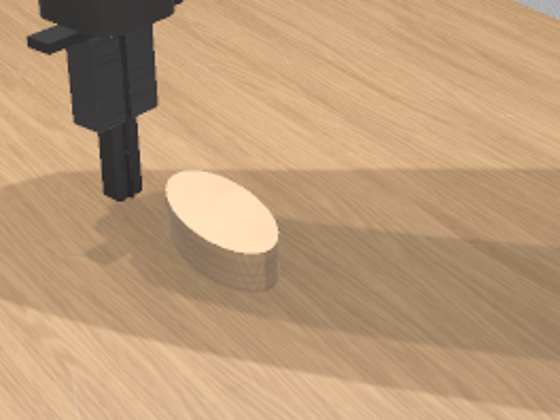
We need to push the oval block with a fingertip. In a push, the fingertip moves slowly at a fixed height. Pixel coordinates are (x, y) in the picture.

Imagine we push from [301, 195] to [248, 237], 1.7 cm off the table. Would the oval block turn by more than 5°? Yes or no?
Yes

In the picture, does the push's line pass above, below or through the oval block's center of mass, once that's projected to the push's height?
Below it

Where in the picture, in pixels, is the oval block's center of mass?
[221, 228]

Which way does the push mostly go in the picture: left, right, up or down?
left
